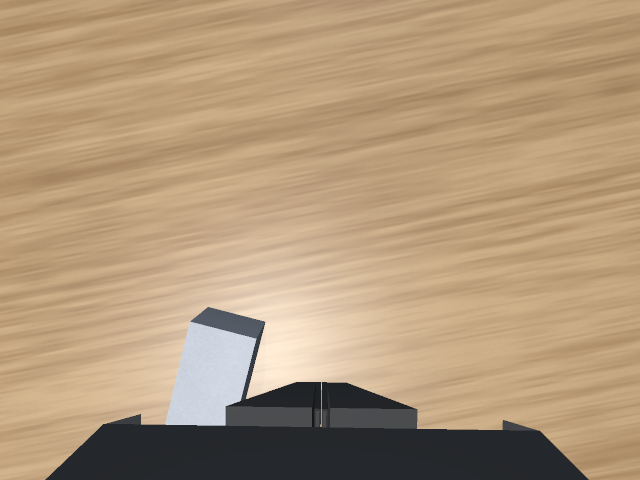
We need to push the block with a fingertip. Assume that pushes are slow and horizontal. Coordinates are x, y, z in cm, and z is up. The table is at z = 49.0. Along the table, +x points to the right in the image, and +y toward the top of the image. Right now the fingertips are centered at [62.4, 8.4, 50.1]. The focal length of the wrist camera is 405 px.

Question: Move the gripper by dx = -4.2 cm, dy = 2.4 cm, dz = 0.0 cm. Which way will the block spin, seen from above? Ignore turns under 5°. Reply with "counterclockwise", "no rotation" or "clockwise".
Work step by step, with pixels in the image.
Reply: The push goes from [321, 405] to [199, 335].
In the image, it goes mostly left.
The center of mass is at [216, 379].
The push's line passes above the center of mass.
Pushing left, above the center of mass, turns it counterclockwise.
Answer: counterclockwise

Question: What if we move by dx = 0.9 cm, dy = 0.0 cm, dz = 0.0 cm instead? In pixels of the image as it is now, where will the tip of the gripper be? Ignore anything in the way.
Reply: [347, 405]

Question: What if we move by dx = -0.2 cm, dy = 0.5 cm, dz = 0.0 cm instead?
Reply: [316, 390]
